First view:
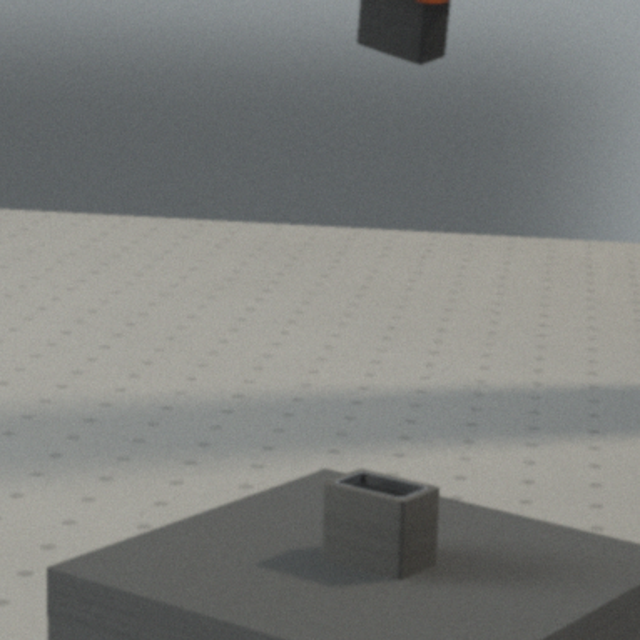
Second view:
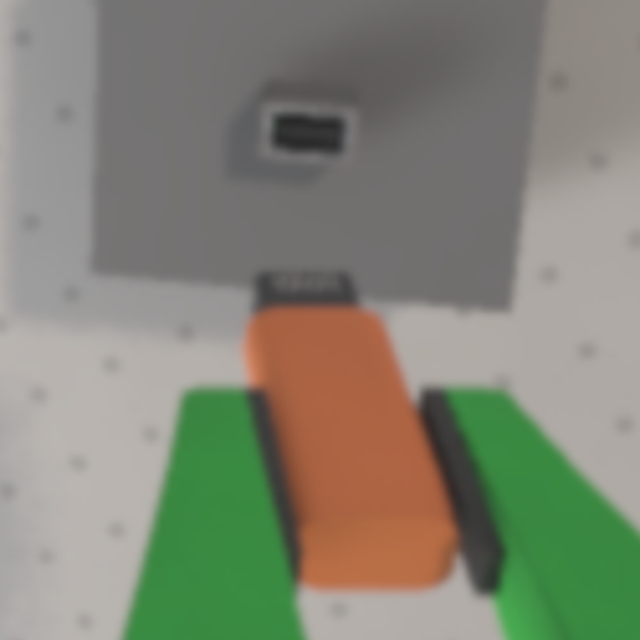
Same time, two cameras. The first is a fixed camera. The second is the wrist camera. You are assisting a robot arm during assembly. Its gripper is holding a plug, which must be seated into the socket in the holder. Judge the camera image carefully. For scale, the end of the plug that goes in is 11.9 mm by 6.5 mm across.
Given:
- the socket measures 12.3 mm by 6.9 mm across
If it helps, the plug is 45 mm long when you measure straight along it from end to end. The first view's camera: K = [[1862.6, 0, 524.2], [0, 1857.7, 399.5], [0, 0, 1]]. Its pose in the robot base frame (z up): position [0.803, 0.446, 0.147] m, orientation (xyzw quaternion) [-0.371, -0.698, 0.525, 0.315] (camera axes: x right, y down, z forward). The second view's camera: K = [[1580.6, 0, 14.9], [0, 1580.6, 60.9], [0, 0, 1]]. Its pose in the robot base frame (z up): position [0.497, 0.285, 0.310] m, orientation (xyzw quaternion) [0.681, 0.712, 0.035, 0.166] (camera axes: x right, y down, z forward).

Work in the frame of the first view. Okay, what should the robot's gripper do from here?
Tilt the plug's back end 3° left and 14° away from the camera, pivoting on its tip. Shift the plug 0.8 mm left and 1.1 mm toward the camera. Then guide it straight in.
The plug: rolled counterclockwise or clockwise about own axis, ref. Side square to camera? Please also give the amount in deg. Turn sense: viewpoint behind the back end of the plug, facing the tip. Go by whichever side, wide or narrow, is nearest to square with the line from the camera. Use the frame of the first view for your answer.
35° clockwise
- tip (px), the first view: [400, 50]
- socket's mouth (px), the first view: [381, 485]
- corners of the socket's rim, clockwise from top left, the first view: [335, 482], [362, 472], [427, 487], [401, 498]
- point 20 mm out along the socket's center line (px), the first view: [385, 358]
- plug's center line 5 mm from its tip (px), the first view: [403, 17]
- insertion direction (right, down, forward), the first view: [-0.05, 0.97, 0.25]
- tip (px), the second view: [300, 293]
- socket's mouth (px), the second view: [308, 133]
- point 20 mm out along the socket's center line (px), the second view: [306, 176]
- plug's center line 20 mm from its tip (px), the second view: [329, 395]
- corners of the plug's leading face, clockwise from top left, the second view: [254, 271], [351, 271], [346, 315], [250, 315]
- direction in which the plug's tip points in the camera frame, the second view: [0.00, -0.44, 0.90]
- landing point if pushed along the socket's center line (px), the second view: [308, 125]
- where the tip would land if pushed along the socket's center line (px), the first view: [386, 483]
